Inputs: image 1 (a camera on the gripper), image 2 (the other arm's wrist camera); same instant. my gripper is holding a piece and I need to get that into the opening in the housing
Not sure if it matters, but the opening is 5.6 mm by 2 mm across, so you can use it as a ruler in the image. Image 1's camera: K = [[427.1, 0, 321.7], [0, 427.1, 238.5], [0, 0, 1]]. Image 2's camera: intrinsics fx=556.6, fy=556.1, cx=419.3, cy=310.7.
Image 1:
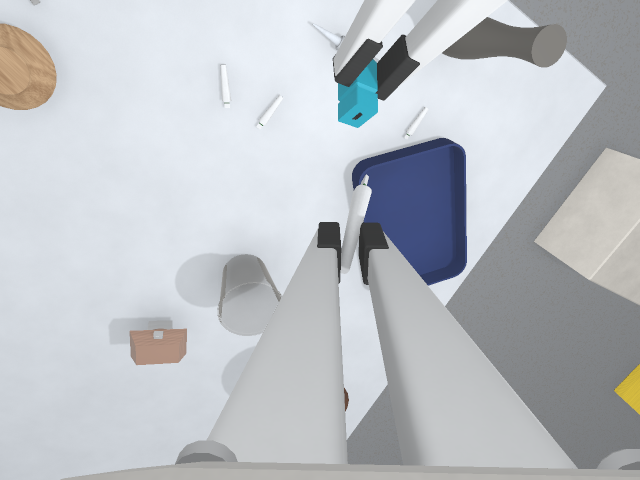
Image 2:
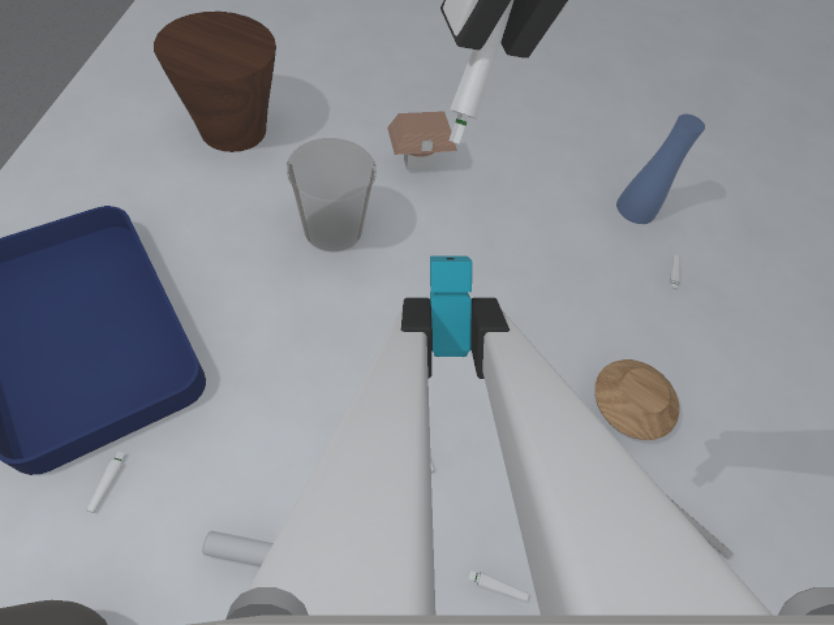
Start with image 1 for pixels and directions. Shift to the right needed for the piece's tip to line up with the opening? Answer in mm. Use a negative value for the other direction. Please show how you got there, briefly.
Leading end at [365, 178], opening at [357, 116]
Gap along the axis ≈ 27.6 mm
Pushed straight in, it lands at [364, 110]
Its miss has a component of 6.8 px to the right
Scale that way ≈ 2.68 px/mm
Offset = 6.8 / 2.68 = 2.5 mm
Final answer: -2.5

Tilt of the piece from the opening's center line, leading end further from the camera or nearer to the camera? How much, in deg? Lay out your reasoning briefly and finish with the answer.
If it were straight, the piece would be seen about 66° from end-on
It's seen about 49° from end-on
Its rear end leans 66 - 49 = 17° nearer to the camera, so its leading end points further from the camera
Final answer: 17 degrees further

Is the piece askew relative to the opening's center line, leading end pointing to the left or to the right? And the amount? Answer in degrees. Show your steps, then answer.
Leading end at [365, 178]
30 mm back along its center line: [348, 249]
If it were straight, that would be at [366, 261]
The difference has a component of 18.0 px to the left
At about 3.1 px/mm, that's 18.0 / 3.1 = 5.8 mm
Its rear end leans asin(5.8 / 30) = 11° that way, so its leading end points to the right
Final answer: 11 degrees right

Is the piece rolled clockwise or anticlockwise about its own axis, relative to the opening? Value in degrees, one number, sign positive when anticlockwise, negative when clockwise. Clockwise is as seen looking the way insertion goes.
16

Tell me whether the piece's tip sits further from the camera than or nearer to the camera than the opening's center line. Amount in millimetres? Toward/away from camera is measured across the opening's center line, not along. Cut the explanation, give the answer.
3.8 mm nearer
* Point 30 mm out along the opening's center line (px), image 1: [358, 189]
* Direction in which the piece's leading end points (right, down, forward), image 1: [0.23, -0.82, 0.52]
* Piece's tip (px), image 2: [453, 142]
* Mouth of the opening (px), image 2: [450, 258]
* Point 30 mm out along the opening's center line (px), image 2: [451, 133]
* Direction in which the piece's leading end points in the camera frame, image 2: [-0.33, 0.90, 0.30]
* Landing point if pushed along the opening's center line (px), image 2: [452, 260]
